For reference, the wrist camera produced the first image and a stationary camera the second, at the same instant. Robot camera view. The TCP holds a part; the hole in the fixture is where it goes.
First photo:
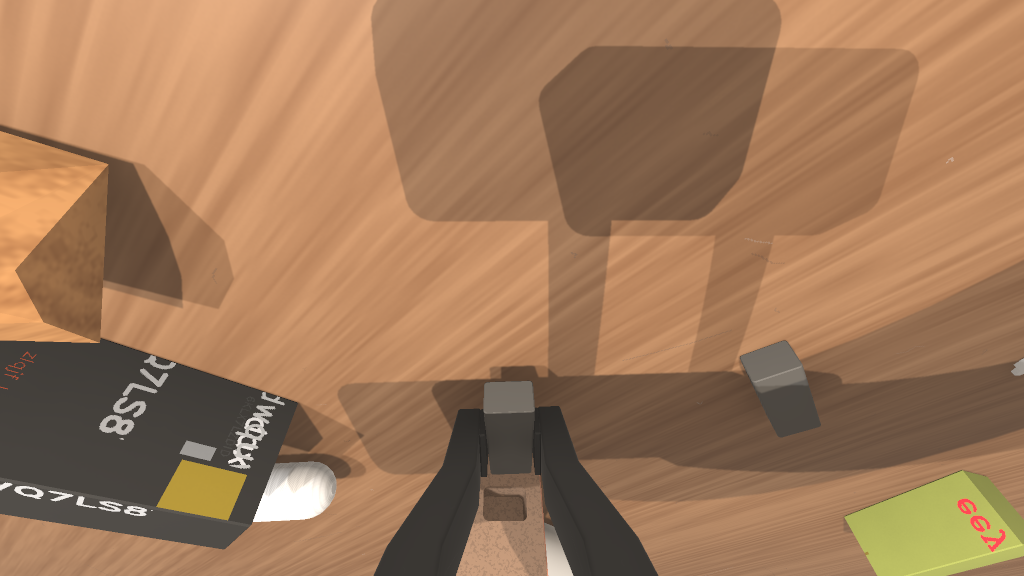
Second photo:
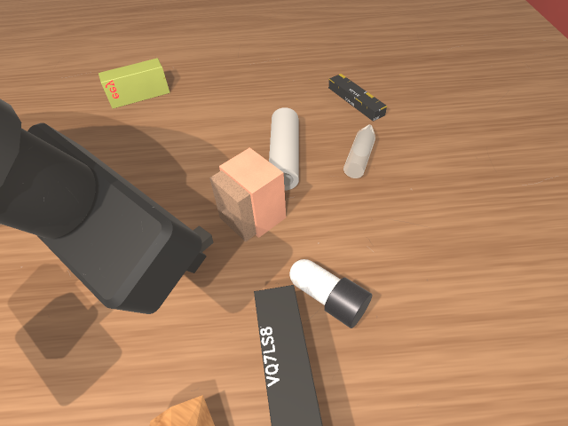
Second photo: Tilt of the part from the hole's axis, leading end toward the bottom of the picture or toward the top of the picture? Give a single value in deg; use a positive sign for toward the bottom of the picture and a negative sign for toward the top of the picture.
-4

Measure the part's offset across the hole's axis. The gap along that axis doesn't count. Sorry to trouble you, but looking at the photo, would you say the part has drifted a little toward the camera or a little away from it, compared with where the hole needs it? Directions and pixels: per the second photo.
away

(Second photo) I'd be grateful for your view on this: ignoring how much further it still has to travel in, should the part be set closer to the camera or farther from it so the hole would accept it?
closer

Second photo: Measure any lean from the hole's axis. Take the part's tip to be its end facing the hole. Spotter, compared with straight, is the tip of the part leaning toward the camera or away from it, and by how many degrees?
Away from the camera, 6°

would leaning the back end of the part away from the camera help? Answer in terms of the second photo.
yes

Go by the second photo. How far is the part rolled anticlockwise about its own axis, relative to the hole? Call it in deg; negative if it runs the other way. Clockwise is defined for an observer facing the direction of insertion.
0

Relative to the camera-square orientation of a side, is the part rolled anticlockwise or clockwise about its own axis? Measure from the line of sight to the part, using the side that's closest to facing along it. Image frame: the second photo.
anticlockwise
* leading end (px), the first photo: (510, 459)
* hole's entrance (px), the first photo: (505, 503)
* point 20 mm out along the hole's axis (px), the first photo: (509, 484)
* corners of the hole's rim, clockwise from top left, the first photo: (483, 486), (525, 486), (527, 521), (483, 520)
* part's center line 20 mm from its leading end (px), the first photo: (510, 437)
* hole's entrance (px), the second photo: (227, 213)
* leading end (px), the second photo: (206, 234)
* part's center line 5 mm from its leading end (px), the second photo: (202, 237)
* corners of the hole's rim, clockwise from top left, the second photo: (219, 202), (232, 214), (234, 224), (221, 212)
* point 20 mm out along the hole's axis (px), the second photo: (208, 225)
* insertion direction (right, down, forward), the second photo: [0.74, -0.54, 0.41]
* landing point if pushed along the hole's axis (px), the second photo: (228, 219)
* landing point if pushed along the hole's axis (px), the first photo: (504, 484)

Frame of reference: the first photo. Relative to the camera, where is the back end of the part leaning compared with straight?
Toward the camera

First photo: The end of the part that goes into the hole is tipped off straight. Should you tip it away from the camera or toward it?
toward

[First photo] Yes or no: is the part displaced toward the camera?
No

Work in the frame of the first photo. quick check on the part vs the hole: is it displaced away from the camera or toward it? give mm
away from the camera, 8.0 mm
